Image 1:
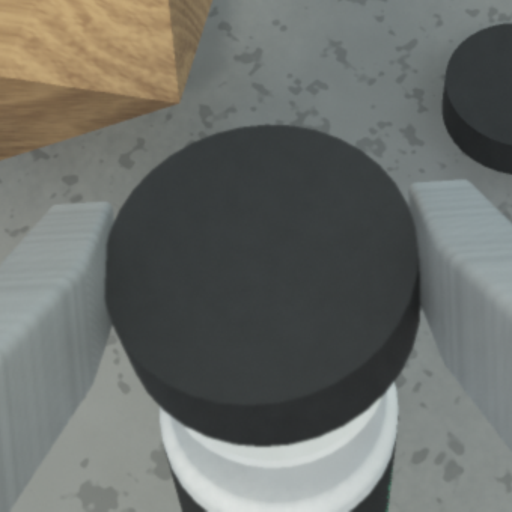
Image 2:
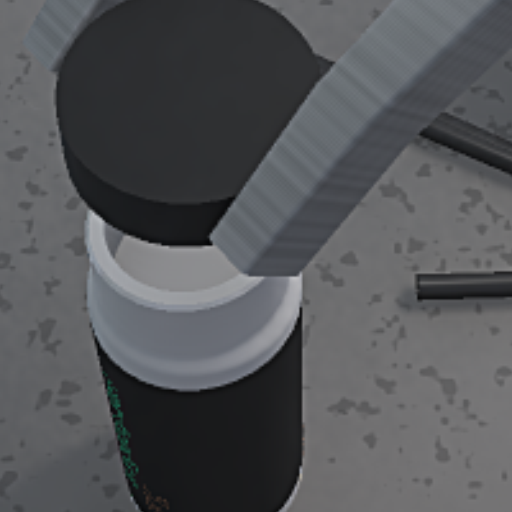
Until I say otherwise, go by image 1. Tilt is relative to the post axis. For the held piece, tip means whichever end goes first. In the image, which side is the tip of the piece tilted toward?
Right

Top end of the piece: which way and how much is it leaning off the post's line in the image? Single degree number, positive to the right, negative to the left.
-5°

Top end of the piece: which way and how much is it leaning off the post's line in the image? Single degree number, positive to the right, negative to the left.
-5°

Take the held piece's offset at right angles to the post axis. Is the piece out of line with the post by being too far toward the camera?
Yes

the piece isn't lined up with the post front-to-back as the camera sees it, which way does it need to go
back, away from the camera

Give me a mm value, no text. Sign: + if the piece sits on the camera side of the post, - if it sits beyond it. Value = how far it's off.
2
